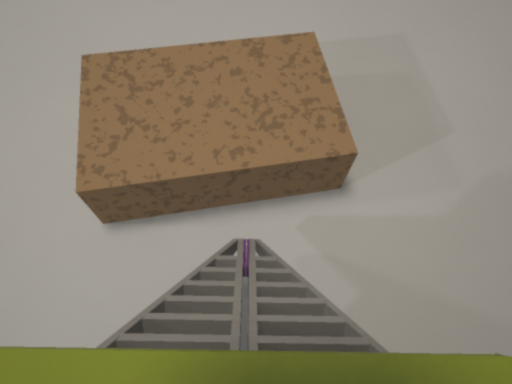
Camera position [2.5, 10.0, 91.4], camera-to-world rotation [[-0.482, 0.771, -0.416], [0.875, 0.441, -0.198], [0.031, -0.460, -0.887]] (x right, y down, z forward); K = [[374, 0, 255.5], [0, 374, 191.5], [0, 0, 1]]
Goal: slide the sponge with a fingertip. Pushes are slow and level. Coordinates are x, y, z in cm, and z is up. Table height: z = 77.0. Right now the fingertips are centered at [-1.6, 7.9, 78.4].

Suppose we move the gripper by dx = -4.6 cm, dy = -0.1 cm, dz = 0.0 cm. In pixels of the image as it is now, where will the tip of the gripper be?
[299, 151]

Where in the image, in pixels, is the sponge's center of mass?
[213, 123]

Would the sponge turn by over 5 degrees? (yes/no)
yes
